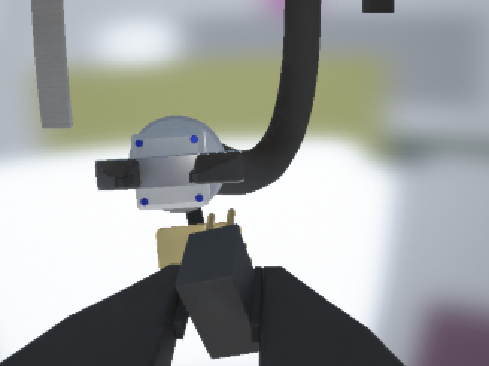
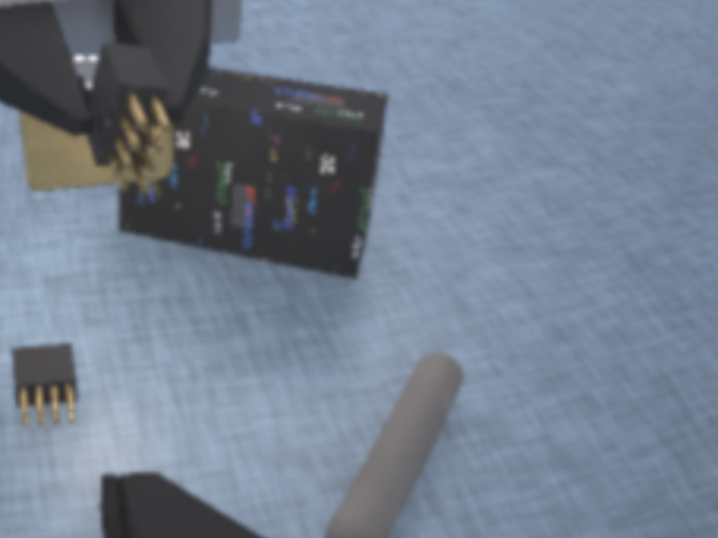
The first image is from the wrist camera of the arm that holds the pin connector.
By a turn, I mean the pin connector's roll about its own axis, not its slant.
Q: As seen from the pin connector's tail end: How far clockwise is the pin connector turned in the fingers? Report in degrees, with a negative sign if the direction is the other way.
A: -15
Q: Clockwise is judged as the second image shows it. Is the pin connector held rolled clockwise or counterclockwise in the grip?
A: clockwise
